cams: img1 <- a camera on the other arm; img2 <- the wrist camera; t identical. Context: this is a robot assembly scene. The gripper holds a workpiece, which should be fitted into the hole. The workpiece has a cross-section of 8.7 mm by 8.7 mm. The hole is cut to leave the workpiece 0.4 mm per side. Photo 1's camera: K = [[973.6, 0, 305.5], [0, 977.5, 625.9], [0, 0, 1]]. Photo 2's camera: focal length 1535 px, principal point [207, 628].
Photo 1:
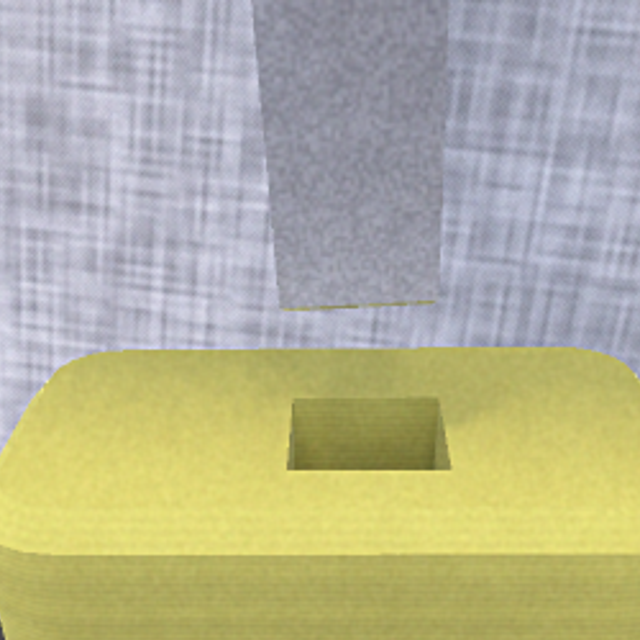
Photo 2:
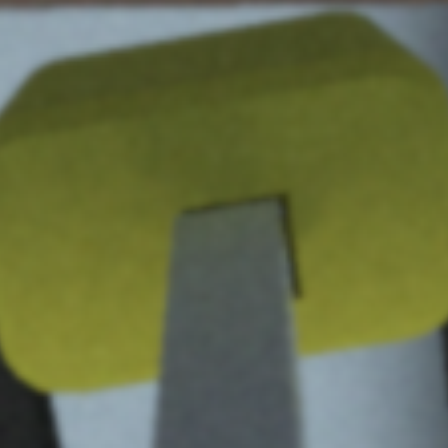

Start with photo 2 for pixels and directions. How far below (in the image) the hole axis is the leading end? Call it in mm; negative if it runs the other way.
-1.8
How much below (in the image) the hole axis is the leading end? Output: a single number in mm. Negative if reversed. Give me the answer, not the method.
-1.8
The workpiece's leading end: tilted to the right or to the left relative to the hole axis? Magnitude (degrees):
right, 1°
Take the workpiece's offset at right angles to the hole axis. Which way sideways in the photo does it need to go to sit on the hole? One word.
right
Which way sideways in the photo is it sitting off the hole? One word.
left
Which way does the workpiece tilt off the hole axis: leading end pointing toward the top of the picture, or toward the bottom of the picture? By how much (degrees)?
up, 7°
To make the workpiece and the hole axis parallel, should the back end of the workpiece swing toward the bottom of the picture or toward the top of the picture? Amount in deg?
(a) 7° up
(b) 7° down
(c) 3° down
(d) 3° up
a
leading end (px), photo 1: [357, 274]
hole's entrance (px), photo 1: [367, 431]
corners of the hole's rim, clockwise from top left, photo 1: [292, 398], [438, 397], [451, 469], [286, 470]
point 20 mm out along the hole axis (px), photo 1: [375, 59]
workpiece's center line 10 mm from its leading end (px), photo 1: [351, 83]
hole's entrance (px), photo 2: [242, 255]
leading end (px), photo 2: [234, 256]
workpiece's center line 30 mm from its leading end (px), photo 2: [234, 412]
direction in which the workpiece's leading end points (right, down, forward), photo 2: [0.01, -0.55, 0.84]
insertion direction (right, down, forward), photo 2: [-0.01, -0.44, 0.90]
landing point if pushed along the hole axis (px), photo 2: [231, 234]
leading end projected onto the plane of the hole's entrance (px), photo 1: [355, 417]
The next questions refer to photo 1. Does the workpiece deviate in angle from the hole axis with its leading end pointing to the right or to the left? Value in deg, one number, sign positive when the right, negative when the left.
2
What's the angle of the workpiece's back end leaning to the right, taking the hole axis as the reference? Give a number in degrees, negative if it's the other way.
-2
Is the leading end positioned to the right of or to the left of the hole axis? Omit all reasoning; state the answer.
left
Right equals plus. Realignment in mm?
0.7 mm
